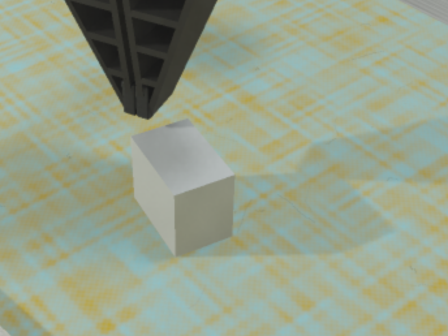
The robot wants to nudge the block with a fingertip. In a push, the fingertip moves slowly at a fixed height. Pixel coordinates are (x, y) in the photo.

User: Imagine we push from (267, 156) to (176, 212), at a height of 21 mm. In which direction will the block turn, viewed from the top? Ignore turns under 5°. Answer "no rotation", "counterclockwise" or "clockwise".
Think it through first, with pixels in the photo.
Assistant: In the photo, it goes mostly left.
The center of mass is at (181, 186). Projected to the push's height, it's at (181, 176).
The push's line passes below the center of mass.
Pushing left, below the center of mass, turns it clockwise.
Answer: clockwise
